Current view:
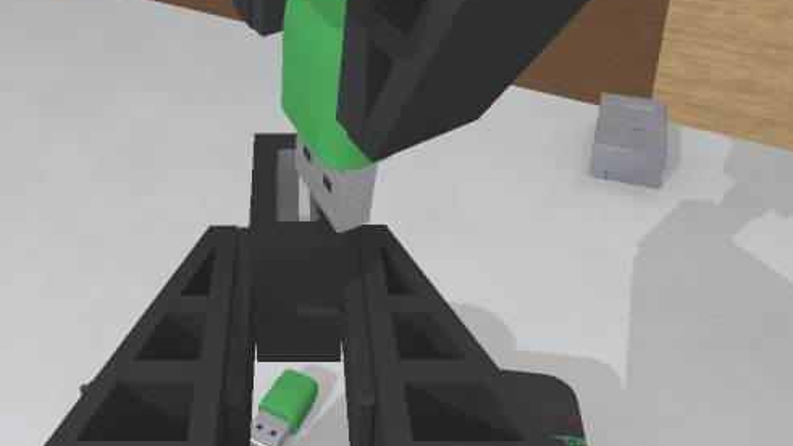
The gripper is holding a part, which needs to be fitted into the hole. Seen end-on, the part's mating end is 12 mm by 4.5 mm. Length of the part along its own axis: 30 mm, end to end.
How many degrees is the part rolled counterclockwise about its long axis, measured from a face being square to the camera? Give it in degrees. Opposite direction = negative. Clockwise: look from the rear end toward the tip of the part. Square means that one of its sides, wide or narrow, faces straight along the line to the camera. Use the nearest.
32
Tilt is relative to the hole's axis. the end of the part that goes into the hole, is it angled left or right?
left
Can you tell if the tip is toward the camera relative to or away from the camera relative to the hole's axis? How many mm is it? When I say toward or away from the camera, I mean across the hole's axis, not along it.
toward, 2.2 mm
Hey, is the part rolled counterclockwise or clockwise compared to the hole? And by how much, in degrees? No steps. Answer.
counterclockwise, 25 deg
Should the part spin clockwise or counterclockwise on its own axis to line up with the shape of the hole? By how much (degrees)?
clockwise, 25 deg
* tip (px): [330, 194]
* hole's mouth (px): [297, 183]
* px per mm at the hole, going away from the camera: 5.7
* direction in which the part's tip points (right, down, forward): [-0.02, 0.78, 0.62]
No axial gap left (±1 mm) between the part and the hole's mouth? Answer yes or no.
yes
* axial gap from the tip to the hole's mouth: 0.4 mm
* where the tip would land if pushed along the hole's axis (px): [330, 196]
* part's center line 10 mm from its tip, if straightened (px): [332, 136]
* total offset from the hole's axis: 4.8 mm
